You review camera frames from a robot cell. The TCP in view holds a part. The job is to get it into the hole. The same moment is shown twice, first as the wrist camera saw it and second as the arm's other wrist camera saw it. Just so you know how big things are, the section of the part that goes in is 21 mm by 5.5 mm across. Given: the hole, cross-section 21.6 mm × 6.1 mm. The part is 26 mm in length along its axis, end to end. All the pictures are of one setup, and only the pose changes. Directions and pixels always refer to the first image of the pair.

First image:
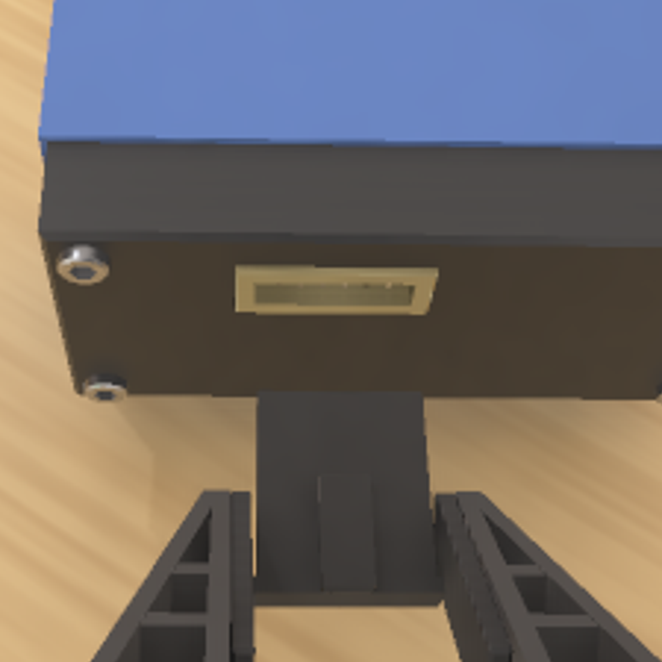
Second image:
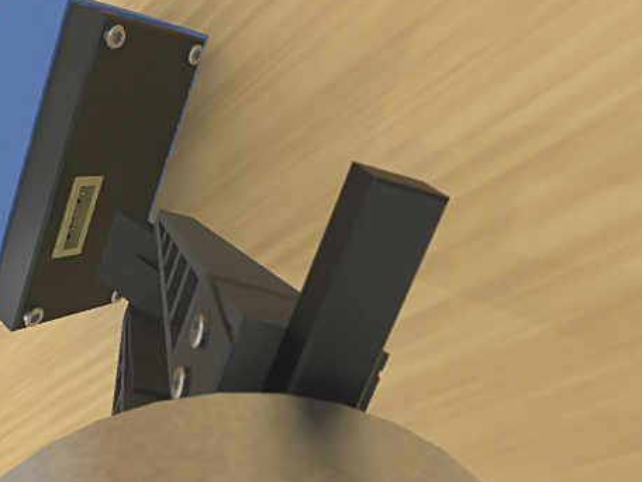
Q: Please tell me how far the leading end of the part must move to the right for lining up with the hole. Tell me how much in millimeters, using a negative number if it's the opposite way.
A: 0.0
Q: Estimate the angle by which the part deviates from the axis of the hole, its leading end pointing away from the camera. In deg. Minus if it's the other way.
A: 0
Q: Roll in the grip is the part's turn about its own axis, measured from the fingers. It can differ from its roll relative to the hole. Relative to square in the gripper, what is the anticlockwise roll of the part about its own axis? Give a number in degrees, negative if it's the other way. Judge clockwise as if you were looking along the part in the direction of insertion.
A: 0
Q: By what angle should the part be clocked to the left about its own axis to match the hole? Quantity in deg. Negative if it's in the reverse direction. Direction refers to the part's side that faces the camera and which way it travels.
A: 0
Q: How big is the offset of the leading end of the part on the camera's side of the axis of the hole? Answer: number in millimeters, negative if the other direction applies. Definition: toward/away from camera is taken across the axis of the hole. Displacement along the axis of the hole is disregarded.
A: 0.0
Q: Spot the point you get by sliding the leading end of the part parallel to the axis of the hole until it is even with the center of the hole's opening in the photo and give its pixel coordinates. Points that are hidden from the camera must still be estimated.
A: (334, 294)
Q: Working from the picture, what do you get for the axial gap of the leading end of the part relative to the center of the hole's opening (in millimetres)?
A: 15.3 mm

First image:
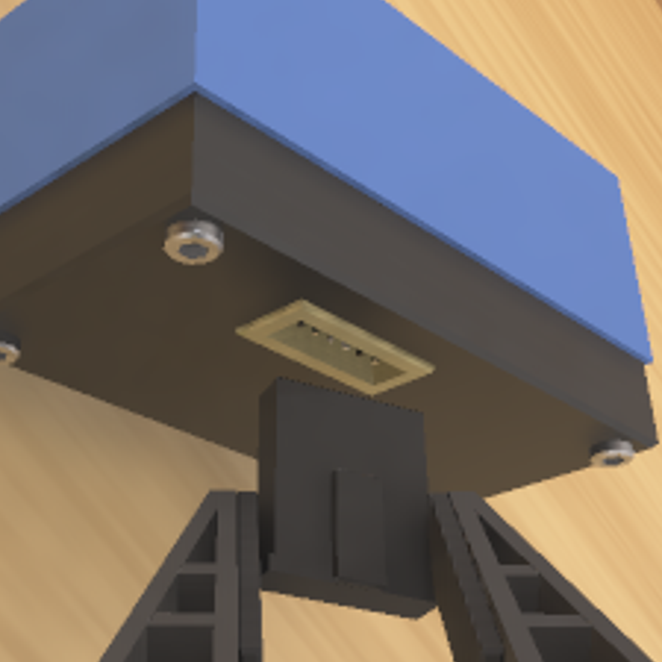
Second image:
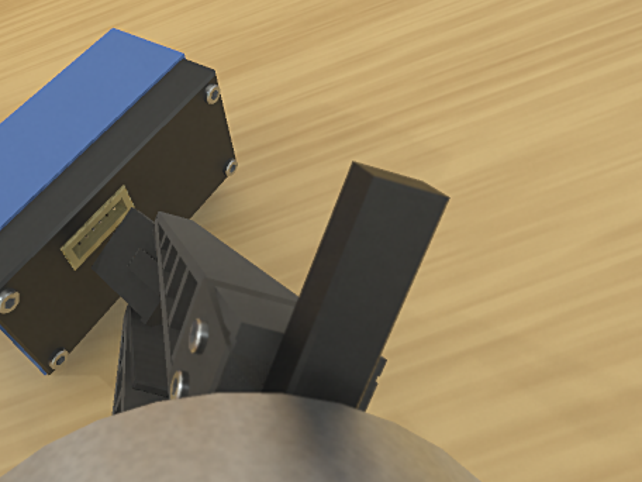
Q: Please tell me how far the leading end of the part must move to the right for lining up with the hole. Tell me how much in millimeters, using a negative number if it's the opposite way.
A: -0.1
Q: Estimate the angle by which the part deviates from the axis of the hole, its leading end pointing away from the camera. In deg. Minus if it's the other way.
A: 5
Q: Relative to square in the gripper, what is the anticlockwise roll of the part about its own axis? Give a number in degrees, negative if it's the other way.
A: -23
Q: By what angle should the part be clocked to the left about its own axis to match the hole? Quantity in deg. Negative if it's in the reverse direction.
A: -22
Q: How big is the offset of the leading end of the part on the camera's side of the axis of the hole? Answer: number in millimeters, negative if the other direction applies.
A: 0.2
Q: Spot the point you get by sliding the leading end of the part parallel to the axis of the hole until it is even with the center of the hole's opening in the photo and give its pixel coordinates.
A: (339, 354)
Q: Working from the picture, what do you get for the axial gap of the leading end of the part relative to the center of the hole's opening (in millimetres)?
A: 6.9 mm

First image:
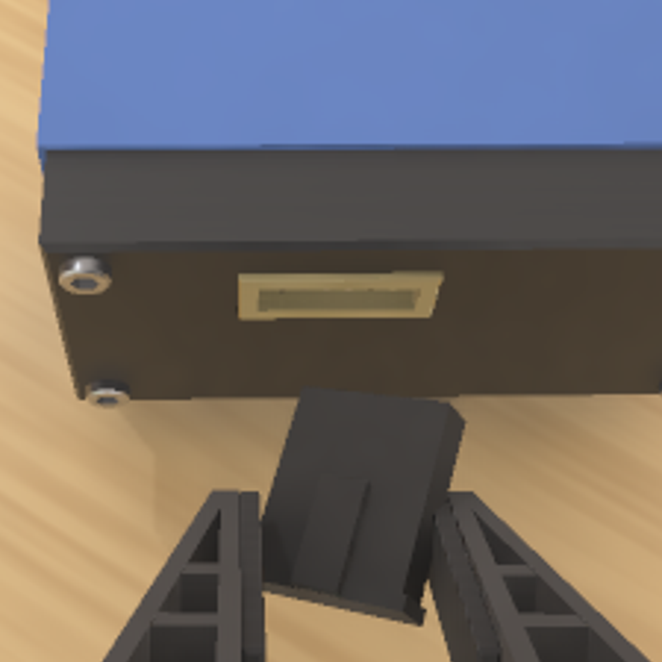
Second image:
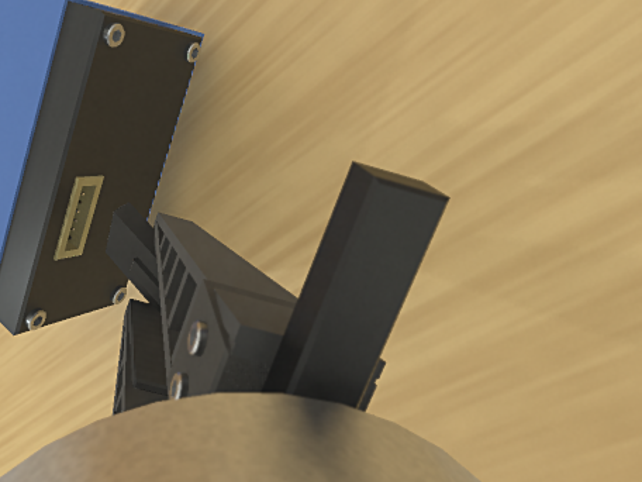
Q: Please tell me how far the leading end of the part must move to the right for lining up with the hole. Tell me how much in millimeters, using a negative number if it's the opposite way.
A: -4.9
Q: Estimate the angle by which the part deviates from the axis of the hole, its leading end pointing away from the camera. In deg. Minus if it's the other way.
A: -3
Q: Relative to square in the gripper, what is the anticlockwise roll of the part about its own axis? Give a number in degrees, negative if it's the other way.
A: 30
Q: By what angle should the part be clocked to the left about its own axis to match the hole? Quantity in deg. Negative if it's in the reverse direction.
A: -30
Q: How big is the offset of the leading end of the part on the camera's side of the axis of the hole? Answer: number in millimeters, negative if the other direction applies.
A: 0.9
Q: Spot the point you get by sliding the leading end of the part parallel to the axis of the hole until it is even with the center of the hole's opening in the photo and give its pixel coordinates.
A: (374, 295)
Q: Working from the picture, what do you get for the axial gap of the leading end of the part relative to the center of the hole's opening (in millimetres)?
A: 15.3 mm
